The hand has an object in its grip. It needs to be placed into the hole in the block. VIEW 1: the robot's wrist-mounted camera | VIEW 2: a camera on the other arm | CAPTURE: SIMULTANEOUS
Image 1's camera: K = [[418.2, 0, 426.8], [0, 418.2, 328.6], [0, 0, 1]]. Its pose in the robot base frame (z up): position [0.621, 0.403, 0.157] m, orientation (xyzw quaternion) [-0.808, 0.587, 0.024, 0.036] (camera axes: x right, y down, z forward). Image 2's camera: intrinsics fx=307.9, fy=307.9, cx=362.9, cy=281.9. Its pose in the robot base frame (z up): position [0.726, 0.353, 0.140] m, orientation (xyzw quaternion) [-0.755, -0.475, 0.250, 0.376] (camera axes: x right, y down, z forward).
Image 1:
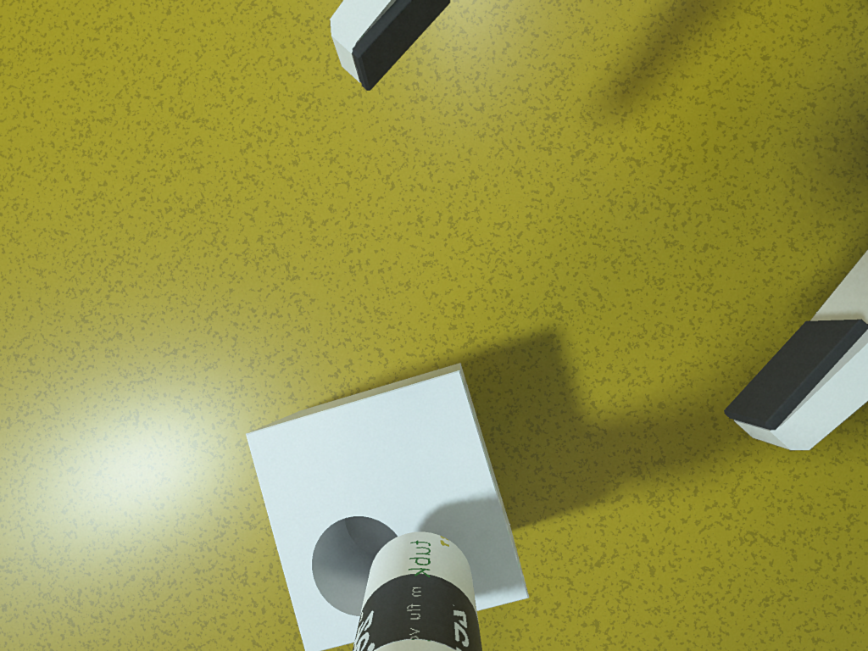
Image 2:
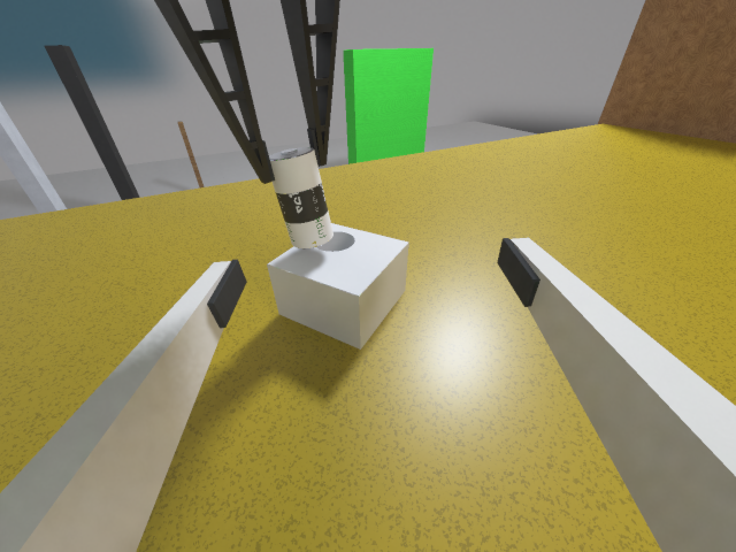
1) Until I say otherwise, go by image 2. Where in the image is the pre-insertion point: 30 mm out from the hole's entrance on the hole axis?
[330, 197]
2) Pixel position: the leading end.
[312, 238]
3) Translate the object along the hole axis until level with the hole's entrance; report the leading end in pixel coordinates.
[314, 252]
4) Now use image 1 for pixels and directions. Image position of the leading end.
[420, 579]
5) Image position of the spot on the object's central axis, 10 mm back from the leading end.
[419, 609]
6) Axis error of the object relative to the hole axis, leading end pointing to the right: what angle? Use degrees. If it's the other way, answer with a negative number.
-6
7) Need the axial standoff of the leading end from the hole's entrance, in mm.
9.4 mm
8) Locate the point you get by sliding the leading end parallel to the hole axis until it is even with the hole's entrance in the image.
[423, 560]
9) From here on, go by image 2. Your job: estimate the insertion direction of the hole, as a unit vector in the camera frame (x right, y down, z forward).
[0.02, 0.81, 0.59]
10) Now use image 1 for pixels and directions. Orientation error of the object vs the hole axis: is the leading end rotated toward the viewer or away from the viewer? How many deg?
toward, 5 degrees
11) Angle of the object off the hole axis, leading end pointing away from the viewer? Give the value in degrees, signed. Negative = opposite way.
-5
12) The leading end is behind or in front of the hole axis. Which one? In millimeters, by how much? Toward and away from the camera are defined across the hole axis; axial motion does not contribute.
in front, 7.6 mm
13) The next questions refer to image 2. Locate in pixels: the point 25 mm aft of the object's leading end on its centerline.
[302, 199]
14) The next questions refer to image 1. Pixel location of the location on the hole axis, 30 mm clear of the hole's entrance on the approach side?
[324, 643]
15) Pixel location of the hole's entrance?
[359, 566]
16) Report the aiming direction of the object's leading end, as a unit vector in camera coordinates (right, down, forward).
[0.01, -0.09, 1.00]
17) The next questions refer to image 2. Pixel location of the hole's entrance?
[334, 241]
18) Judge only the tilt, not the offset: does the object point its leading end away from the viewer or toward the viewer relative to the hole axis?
toward
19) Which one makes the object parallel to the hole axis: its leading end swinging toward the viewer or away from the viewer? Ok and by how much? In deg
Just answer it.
away, 3 degrees
